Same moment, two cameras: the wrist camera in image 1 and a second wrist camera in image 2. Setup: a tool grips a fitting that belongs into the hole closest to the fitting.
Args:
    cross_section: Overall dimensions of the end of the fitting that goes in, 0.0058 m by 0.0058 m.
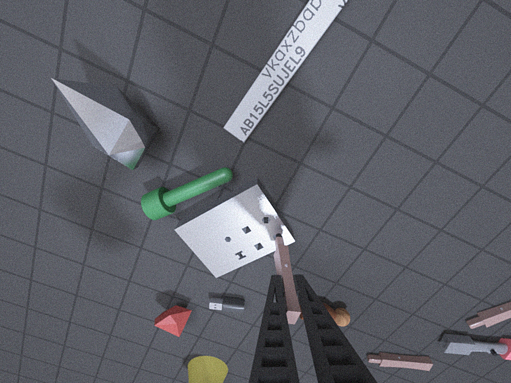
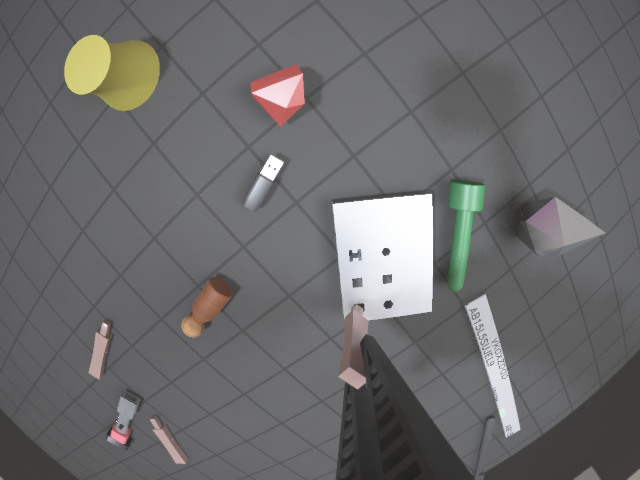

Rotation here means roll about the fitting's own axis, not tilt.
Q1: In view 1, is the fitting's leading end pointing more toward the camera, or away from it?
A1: away
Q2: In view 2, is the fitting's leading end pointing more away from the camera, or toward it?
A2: away
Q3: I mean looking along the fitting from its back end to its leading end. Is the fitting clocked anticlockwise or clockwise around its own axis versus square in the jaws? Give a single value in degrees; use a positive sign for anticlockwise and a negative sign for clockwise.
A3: -12
